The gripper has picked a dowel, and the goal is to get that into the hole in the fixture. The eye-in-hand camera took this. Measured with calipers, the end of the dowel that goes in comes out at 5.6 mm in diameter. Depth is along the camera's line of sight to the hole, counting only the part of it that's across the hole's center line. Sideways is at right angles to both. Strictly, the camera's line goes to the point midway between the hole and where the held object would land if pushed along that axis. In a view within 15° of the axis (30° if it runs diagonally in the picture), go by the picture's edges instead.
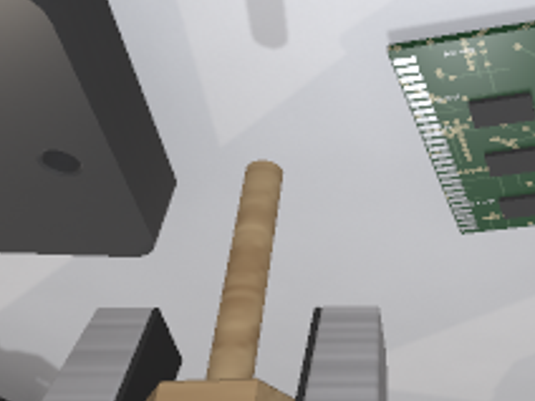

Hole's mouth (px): [59, 163]
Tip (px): [264, 172]
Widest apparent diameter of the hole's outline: 41 px
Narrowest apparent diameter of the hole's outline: 20 px
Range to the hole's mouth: 13.1 cm
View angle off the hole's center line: 57 degrees
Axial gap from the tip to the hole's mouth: 2.9 mm
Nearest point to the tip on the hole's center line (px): [52, 178]
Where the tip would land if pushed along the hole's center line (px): [268, 157]
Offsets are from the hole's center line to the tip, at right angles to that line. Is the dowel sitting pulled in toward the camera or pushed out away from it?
Pulled in toward the camera, 17.5 mm.
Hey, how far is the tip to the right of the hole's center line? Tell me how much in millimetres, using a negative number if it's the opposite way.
28.5
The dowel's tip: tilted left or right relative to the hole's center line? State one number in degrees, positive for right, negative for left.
-3
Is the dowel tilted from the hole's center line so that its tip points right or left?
Left
